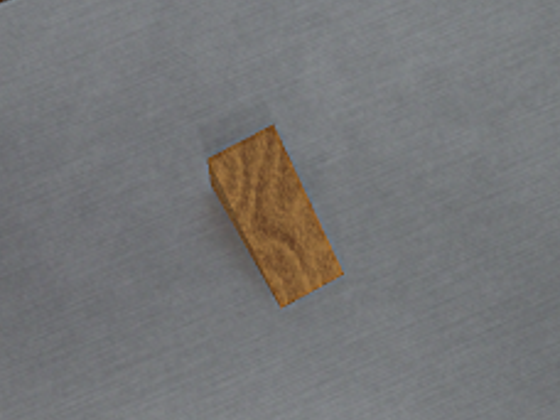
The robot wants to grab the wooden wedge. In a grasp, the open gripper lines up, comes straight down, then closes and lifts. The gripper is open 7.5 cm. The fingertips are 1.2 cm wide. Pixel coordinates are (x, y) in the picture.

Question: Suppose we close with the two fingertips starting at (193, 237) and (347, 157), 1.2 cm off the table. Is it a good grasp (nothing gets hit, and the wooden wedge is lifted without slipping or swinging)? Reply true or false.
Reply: true
